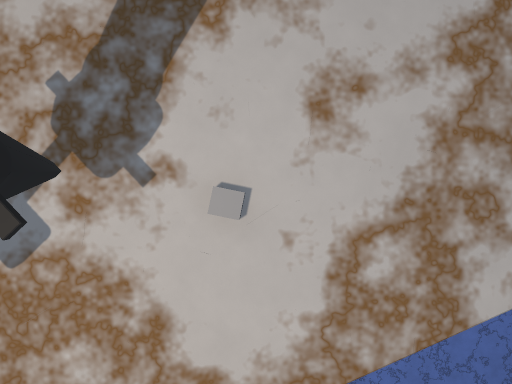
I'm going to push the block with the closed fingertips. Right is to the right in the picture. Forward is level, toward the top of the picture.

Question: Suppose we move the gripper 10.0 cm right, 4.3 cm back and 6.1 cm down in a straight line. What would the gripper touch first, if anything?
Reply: The table
